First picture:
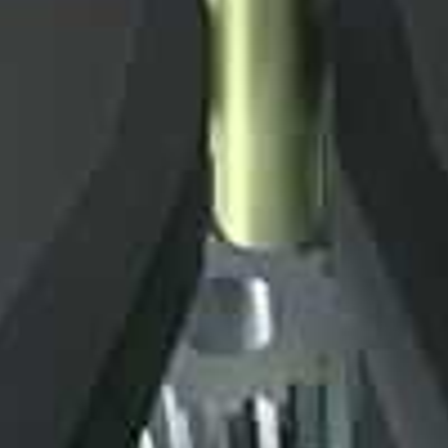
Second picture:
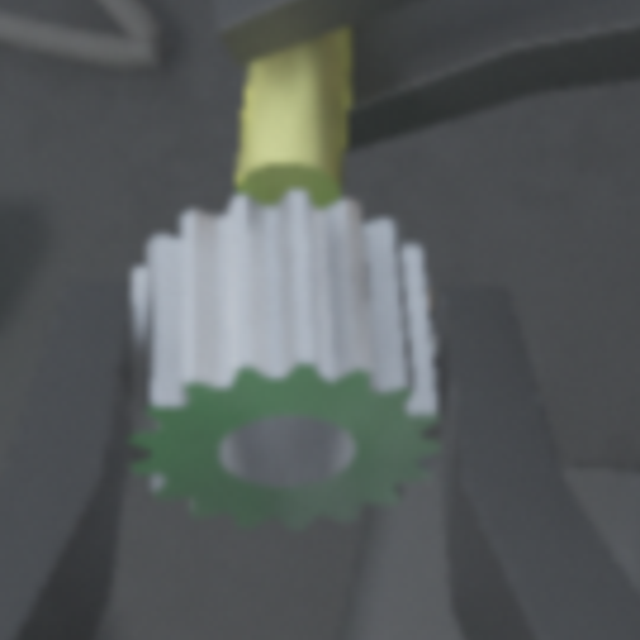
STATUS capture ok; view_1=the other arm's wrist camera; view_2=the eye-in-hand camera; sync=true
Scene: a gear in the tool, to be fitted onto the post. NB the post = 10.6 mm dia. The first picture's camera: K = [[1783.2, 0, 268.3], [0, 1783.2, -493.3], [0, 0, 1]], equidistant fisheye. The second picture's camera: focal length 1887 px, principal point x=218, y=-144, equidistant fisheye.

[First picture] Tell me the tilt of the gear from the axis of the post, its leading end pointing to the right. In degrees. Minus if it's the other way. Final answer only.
-3

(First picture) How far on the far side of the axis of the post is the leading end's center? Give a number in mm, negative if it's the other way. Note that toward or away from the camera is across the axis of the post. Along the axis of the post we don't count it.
-2.1

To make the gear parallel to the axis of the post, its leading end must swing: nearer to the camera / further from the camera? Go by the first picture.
Nearer

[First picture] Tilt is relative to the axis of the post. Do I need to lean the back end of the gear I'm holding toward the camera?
No.

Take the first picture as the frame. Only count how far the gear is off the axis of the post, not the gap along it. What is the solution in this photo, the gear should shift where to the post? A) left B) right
B

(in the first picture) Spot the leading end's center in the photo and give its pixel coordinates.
x=226, y=315

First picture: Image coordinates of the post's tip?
x=268, y=210

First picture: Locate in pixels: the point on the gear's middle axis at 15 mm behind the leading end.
x=235, y=401

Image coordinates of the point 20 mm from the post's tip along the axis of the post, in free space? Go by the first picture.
x=268, y=324

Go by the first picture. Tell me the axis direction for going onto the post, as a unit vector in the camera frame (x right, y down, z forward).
[0.00, -0.89, -0.47]

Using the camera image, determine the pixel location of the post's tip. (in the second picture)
x=288, y=196

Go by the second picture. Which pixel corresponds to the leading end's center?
x=280, y=287

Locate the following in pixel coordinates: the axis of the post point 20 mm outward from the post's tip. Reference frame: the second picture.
x=274, y=359

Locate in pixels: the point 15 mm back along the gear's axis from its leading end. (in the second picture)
x=286, y=422

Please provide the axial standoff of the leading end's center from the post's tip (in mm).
15.3 mm

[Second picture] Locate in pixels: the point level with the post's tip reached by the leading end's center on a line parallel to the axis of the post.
x=291, y=164

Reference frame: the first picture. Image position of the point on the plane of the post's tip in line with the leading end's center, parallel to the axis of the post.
x=224, y=226
